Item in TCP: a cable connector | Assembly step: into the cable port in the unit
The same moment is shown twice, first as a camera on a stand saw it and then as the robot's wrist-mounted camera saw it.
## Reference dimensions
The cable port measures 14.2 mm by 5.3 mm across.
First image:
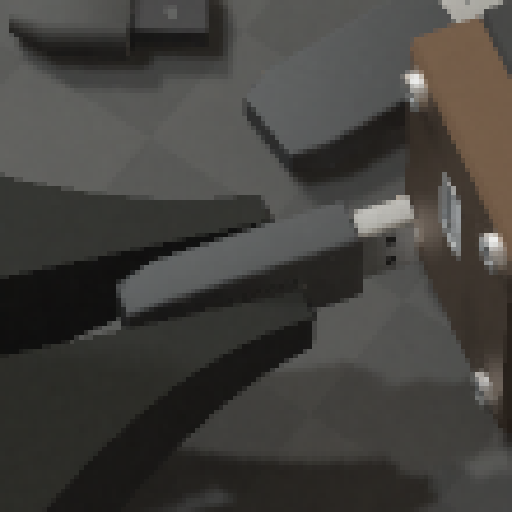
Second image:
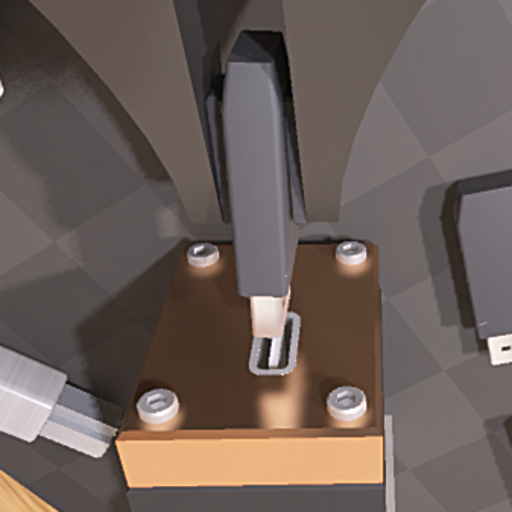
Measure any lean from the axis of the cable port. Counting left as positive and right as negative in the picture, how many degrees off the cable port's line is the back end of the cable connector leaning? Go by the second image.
-2°
